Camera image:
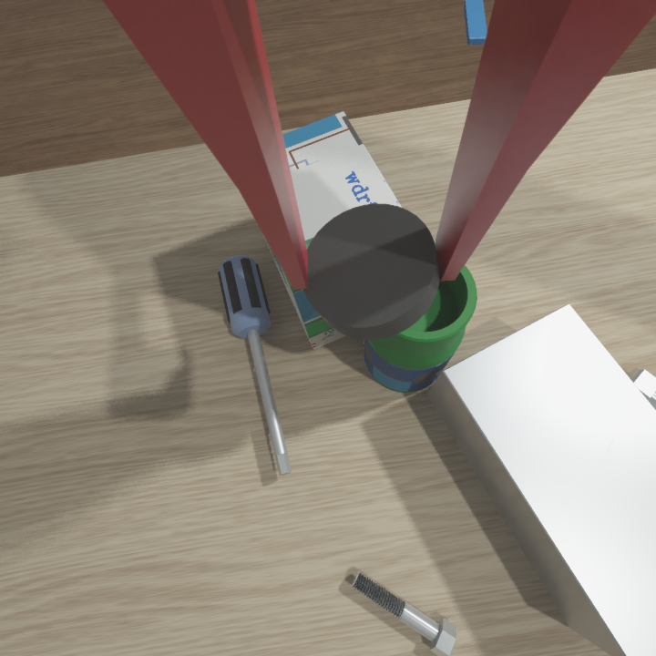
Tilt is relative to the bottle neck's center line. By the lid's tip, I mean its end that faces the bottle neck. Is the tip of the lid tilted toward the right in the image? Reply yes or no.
yes
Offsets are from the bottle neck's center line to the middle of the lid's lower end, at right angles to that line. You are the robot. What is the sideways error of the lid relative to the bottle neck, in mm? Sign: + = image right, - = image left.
-19.3 mm
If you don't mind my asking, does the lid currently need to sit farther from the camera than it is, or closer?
farther
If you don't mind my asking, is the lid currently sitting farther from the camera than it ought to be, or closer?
closer
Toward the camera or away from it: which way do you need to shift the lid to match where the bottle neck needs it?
Away
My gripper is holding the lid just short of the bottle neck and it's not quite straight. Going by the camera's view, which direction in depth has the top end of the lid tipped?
Toward the camera
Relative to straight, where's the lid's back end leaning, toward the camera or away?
It's leaning toward the camera.
